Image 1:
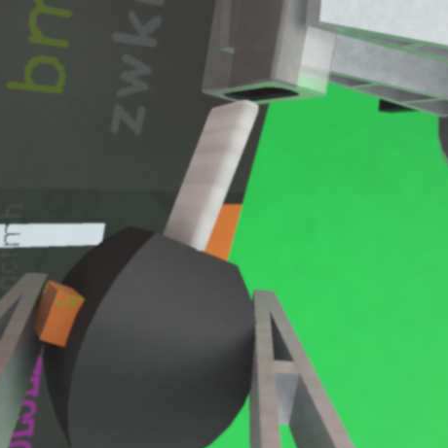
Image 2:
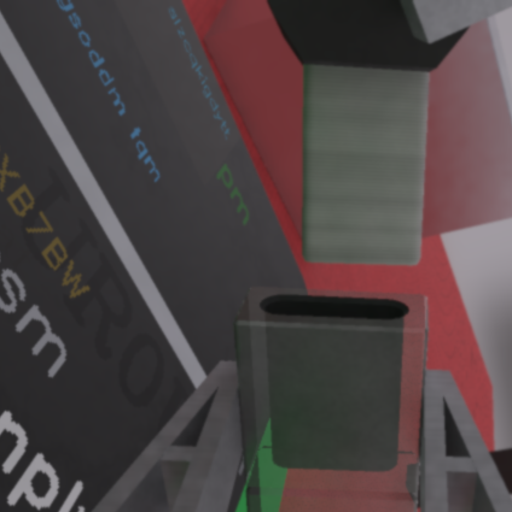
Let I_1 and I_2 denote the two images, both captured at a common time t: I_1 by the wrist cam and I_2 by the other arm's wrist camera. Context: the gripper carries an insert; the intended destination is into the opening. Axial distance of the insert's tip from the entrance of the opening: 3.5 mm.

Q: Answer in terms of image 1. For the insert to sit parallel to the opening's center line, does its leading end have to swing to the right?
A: no
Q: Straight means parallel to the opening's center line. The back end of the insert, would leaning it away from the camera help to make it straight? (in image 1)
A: Yes
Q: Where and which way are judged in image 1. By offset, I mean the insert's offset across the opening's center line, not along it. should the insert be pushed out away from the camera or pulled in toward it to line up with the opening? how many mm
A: pushed out away from the camera, 5.2 mm
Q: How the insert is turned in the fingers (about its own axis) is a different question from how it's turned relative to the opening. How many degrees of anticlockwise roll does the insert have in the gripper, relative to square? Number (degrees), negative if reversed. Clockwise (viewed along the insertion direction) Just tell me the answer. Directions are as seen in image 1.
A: -23
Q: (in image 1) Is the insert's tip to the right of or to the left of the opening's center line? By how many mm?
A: left, 3.5 mm
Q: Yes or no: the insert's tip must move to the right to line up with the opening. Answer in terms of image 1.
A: yes
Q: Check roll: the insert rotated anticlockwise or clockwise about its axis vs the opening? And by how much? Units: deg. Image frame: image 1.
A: anticlockwise, 6°
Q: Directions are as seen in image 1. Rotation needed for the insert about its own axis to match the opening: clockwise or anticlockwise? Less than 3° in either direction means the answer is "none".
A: clockwise
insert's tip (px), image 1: x=234, y=107
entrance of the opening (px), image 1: x=259, y=94
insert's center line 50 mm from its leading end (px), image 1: x=116, y=413
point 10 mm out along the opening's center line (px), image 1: x=248, y=157
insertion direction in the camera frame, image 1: [0.16, -0.98, -0.13]
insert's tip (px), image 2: x=361, y=262
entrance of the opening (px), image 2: x=334, y=306
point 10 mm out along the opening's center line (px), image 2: x=334, y=225
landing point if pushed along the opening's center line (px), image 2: x=361, y=288
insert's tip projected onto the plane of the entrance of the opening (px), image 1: x=238, y=84
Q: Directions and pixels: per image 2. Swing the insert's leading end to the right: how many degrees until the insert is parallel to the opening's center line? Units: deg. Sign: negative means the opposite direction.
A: 1
